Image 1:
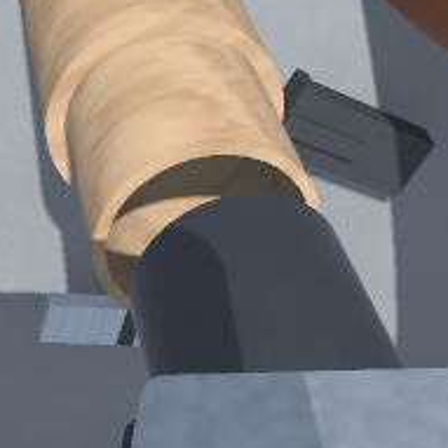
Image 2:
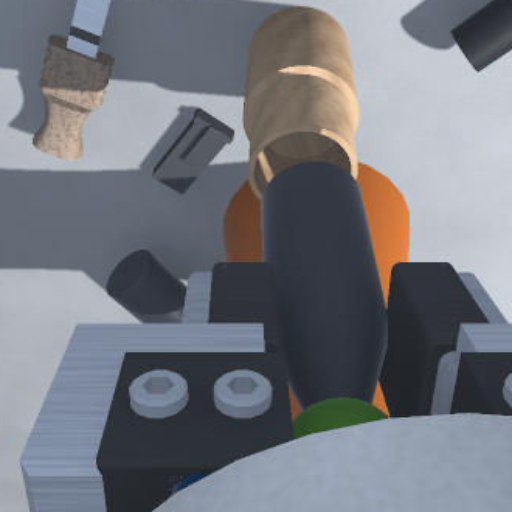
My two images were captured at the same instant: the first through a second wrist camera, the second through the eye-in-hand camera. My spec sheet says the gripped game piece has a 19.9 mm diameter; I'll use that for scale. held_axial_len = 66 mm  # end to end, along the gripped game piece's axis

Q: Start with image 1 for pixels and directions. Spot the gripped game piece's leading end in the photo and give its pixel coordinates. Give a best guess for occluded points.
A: (237, 279)

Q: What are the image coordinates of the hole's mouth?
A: (209, 239)

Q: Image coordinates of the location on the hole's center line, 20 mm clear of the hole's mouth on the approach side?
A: (262, 389)

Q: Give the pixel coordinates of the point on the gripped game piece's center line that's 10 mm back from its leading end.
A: (265, 353)

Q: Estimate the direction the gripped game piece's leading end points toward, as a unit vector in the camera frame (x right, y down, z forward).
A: [-0.30, -0.56, 0.77]

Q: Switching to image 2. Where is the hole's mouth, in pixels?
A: (302, 173)

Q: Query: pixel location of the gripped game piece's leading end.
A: (310, 201)

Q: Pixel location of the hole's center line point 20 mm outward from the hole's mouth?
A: (304, 237)

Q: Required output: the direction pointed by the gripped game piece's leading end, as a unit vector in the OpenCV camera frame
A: [0.00, -0.70, 0.72]

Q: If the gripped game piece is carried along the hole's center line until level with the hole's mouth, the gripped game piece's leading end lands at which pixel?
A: (309, 177)

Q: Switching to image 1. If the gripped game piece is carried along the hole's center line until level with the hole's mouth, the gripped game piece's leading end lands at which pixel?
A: (217, 225)

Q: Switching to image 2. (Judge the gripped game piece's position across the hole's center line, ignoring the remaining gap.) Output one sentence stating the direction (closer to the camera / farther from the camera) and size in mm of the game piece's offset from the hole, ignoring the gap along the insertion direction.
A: The game piece is 1 mm farther from the camera.

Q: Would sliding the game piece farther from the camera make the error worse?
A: Yes

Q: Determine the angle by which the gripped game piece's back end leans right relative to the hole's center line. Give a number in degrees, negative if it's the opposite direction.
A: 3

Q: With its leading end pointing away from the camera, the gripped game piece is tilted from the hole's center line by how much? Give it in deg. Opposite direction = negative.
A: 0

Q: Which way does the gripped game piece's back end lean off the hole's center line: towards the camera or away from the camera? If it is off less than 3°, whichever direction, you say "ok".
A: ok
